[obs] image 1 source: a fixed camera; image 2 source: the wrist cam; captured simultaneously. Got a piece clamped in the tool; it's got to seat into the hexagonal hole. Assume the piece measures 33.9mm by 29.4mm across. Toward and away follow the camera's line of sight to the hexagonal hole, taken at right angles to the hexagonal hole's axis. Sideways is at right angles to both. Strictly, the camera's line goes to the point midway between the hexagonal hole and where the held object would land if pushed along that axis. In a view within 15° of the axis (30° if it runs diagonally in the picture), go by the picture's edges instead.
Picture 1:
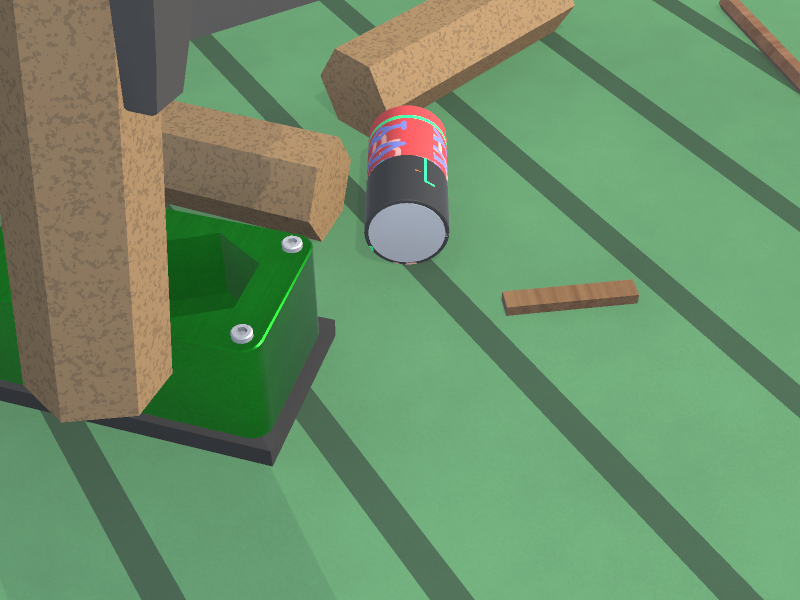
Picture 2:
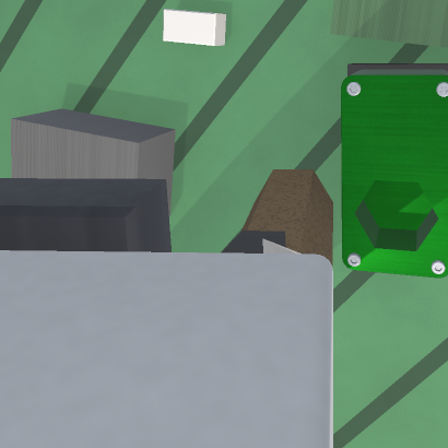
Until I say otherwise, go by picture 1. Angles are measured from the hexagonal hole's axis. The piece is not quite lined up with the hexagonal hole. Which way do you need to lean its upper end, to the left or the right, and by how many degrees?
To the left, 7°
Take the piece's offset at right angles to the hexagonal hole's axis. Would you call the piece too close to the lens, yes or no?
Yes
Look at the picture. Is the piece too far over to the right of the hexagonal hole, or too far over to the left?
left
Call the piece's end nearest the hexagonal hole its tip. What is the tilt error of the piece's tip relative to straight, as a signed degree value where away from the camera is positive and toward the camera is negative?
-8°
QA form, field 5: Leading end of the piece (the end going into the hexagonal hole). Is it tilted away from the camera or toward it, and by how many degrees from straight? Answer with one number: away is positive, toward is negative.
-8°
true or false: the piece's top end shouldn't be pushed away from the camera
true
